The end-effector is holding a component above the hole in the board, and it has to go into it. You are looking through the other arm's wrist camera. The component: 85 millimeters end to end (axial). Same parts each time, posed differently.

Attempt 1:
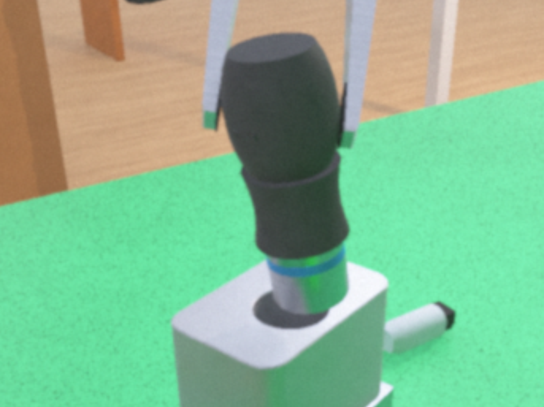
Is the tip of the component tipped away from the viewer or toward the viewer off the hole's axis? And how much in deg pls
away, 2°
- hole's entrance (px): (290, 307)

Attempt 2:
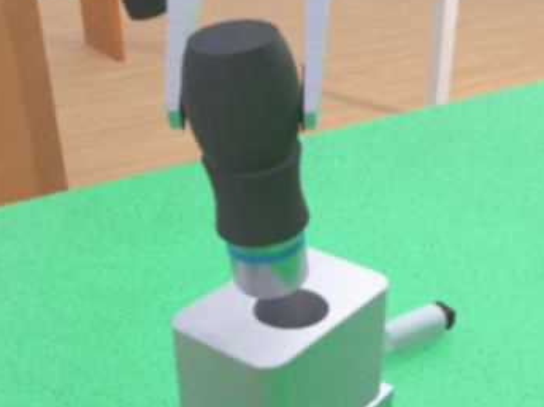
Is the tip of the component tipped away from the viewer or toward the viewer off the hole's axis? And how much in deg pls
away, 7°
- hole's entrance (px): (290, 307)
